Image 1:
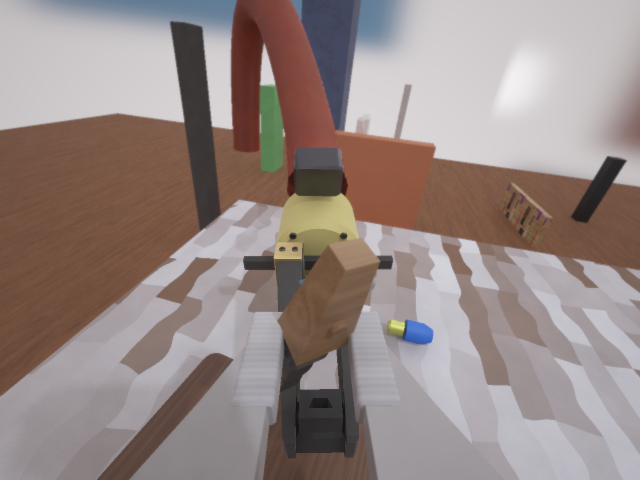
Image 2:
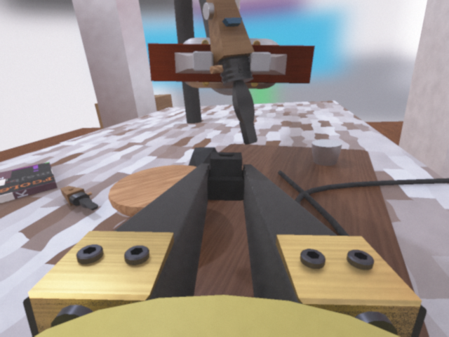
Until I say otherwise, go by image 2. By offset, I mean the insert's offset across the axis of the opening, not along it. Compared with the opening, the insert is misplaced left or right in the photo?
Right
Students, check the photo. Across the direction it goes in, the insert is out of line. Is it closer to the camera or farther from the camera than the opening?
Closer
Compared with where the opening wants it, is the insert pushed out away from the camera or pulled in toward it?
Pulled in
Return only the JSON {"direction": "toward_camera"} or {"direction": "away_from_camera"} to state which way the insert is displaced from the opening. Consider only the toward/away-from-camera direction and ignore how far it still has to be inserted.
{"direction": "toward_camera"}
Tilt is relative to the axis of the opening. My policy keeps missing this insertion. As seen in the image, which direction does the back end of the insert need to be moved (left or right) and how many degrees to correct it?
Right, 15 degrees
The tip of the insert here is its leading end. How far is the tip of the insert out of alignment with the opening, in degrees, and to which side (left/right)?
15 degrees, right
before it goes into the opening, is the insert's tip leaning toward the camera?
yes
